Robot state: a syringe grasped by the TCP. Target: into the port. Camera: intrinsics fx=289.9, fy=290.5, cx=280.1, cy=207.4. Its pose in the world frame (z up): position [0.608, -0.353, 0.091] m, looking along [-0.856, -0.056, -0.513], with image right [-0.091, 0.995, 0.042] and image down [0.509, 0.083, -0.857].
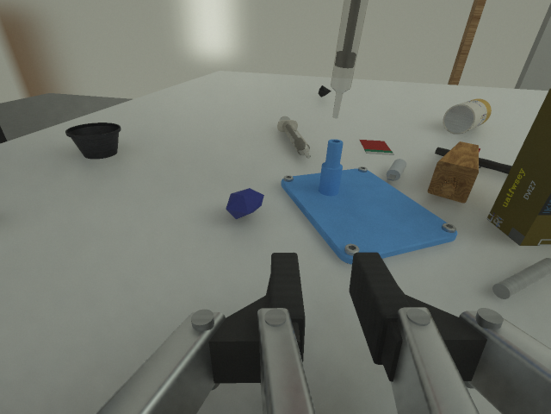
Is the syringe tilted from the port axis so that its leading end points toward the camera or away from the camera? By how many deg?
Away, 8.2 degrees
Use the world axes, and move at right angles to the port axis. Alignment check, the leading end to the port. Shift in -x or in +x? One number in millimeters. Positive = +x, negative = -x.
6.7
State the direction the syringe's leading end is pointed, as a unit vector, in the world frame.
[-0.15, -0.03, -0.99]
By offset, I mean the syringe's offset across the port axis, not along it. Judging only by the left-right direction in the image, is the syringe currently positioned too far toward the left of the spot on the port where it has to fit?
Yes
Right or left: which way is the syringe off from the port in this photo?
It's off to the left.
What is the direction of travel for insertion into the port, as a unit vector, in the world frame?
[0.00, 0.00, -1.00]
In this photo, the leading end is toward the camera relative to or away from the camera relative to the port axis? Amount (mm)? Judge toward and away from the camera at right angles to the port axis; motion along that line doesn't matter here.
Away, 6.5 mm
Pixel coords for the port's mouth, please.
(335, 141)
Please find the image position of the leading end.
(335, 117)
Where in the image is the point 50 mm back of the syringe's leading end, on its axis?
(353, 16)
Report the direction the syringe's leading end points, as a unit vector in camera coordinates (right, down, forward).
[-0.05, 0.77, 0.63]
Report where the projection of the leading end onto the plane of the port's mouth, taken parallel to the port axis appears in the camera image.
(332, 137)
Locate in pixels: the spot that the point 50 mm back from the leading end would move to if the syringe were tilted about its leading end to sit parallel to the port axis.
(348, 16)
